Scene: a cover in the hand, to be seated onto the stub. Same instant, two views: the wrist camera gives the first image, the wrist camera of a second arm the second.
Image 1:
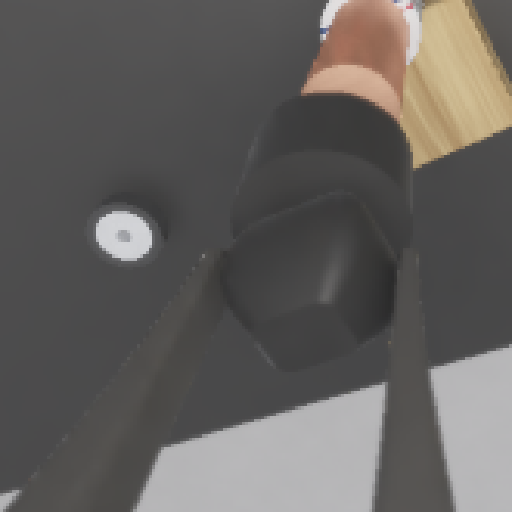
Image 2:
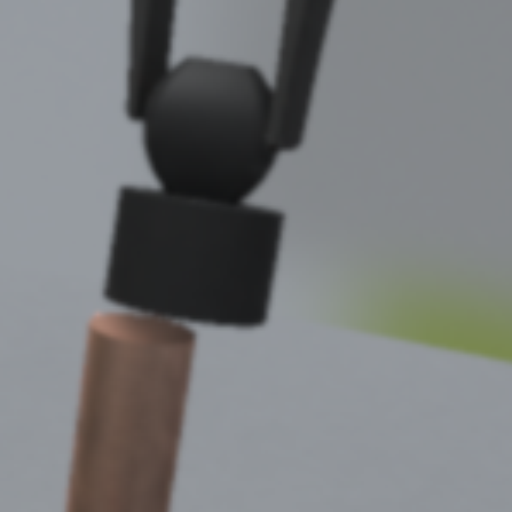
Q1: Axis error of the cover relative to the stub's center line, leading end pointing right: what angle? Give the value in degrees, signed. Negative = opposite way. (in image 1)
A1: -4
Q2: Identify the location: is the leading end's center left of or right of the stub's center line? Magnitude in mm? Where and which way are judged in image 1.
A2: 0.8 mm left
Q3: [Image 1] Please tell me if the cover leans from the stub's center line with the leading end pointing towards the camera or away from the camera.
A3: towards
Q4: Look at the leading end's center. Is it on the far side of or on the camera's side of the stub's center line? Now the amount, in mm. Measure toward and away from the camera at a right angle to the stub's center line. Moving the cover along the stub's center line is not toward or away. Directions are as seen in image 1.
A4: 9.5 mm to the far side
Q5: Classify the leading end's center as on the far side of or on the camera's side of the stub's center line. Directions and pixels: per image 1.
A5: far side
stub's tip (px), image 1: (349, 113)
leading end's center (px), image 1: (332, 160)
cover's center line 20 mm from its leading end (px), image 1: (323, 221)
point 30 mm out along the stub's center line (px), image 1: (330, 185)
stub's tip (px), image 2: (142, 328)
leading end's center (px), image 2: (184, 309)
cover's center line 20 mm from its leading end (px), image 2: (201, 208)
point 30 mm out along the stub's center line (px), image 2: (163, 173)
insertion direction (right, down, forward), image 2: [-0.11, 0.94, 0.33]
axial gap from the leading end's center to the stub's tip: 3.4 mm
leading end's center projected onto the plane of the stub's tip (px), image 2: (182, 325)
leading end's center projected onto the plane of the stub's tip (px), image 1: (334, 153)
